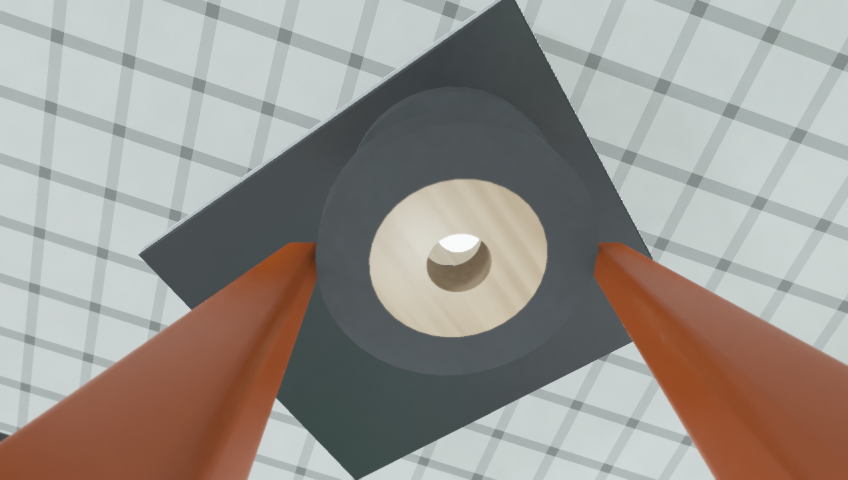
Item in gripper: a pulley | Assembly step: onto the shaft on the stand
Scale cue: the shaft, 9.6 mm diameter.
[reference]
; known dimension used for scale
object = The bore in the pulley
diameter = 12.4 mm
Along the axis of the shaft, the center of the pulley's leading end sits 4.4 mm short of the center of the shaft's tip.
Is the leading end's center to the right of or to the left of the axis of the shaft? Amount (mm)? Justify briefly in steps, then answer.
Leading end at [451, 239], shaft at [458, 231]
Gap along the axis ≈ 4.4 mm
Pushed straight on, it lands at [450, 231]
Its miss has a component of 8.0 px left
Scale that way ≈ 4.67 px/mm
Offset = 8.0 / 4.67 = 1.7 mm
=> left, 1.7 mm
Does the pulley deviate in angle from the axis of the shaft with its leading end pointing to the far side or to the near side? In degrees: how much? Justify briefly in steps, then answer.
Leading end at [451, 239]
10 mm back along its center line: [458, 262]
If it were straight, that would be at [454, 260]
The difference has a component of 3.0 px to the far side
At about 4.76 px/mm, that's 3.0 / 4.76 = 0.6 mm
Its back end leans asin(0.6 / 10) = 3° that way, so its leading end points to the near side
=> near side, 3°
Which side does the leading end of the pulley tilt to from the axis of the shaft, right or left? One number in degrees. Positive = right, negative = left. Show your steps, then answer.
Leading end at [451, 239]
10 mm back along its center line: [458, 262]
If it were straight, that would be at [454, 260]
The difference has a component of 3.5 px right
At about 5.29 px/mm, that's 3.5 / 5.29 = 0.7 mm
Its back end leans asin(0.7 / 10) = 4° that way, so its leading end points left
=> -4
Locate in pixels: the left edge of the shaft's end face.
[436, 235]
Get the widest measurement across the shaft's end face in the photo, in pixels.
45 px
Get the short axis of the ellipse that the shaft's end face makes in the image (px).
41 px
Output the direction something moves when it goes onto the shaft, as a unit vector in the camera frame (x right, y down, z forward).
[0.00, -0.40, 0.92]
